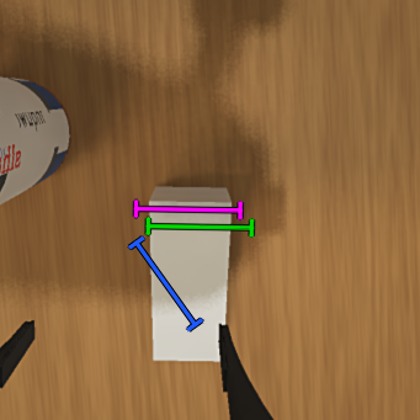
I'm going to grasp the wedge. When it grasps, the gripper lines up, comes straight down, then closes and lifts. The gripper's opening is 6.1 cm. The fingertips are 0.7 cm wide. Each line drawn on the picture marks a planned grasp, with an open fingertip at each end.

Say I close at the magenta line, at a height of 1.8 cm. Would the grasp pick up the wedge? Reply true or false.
true
